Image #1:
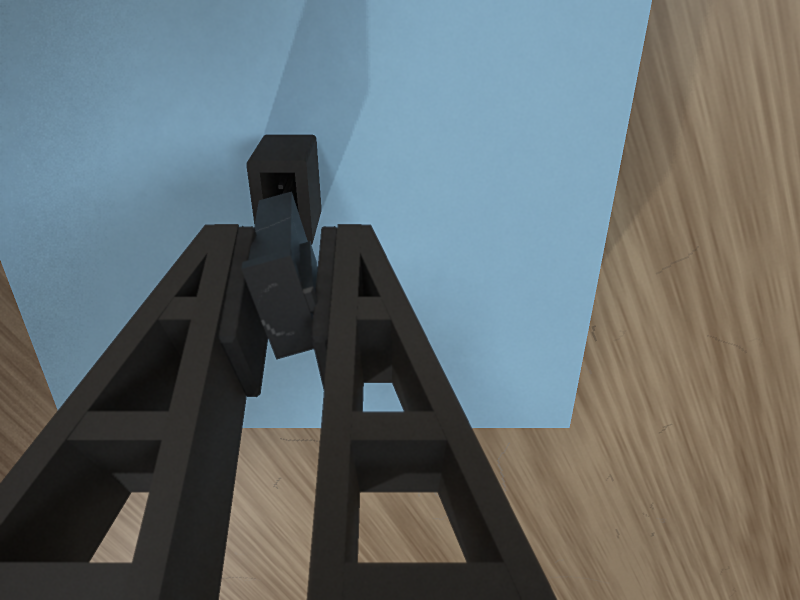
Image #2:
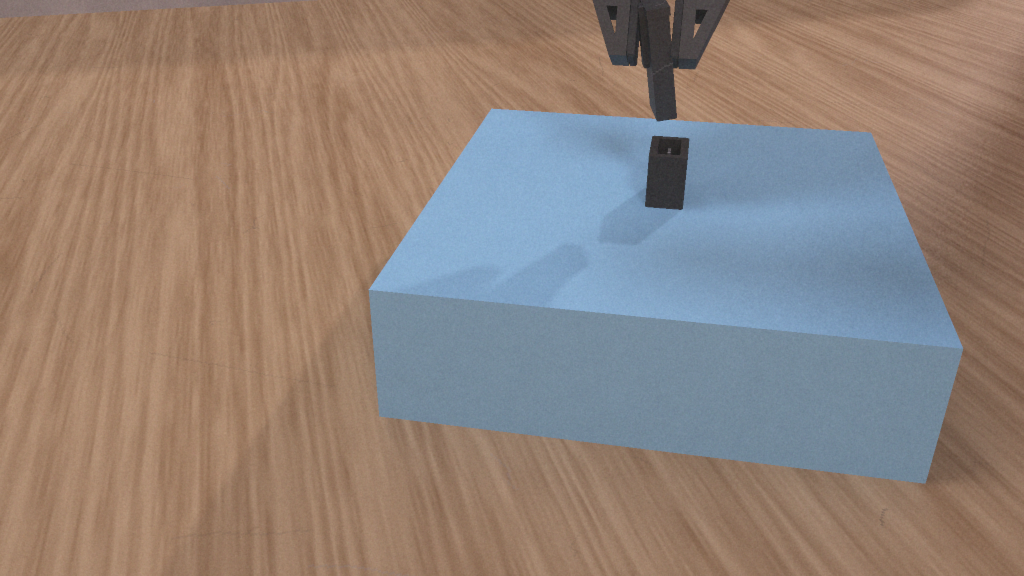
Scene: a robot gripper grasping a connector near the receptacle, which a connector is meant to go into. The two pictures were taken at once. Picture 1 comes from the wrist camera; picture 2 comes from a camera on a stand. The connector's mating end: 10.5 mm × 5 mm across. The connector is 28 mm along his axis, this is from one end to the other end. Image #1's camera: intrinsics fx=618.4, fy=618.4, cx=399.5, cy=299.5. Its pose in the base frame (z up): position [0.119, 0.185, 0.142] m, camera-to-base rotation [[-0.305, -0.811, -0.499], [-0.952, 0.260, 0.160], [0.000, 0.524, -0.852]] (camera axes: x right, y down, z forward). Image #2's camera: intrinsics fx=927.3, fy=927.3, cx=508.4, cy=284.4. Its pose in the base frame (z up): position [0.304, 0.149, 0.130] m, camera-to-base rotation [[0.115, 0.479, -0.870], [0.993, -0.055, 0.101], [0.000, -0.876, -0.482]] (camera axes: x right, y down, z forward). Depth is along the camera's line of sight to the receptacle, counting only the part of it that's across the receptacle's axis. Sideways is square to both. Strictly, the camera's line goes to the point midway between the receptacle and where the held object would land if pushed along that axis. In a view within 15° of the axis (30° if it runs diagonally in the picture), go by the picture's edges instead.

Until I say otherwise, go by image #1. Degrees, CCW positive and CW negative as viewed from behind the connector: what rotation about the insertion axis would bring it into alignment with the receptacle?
-13°

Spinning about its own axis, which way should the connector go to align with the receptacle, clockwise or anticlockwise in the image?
It should go clockwise.

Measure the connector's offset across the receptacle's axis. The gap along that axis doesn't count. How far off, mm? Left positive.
-2.1 mm

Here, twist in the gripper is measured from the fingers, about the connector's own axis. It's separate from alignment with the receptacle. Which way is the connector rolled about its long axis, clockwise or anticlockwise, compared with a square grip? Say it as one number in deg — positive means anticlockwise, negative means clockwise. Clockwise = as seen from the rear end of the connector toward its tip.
+13

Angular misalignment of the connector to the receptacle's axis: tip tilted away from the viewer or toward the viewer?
away

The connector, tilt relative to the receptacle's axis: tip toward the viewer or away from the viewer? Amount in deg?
away, 9°

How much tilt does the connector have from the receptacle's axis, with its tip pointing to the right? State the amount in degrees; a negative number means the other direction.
-6
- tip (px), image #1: [286, 227]
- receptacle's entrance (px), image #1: [280, 204]
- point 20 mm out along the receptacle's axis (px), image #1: [256, 262]
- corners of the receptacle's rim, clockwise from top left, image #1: [259, 172], [294, 172], [300, 235], [267, 235]
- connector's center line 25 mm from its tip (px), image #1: [283, 298]
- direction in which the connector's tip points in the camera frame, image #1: [-0.15, -0.43, 0.89]
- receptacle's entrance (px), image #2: [669, 146]
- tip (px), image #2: [663, 112]
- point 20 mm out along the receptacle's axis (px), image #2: [676, 68]
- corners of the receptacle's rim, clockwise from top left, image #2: [659, 138], [681, 140], [680, 155], [657, 153]
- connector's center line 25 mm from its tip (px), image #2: [654, 13]
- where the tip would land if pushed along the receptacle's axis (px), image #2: [660, 146]
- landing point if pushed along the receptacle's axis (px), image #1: [294, 205]

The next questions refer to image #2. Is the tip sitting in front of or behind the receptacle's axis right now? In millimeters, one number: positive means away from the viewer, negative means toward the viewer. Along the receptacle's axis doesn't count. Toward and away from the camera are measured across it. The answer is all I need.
+0.1
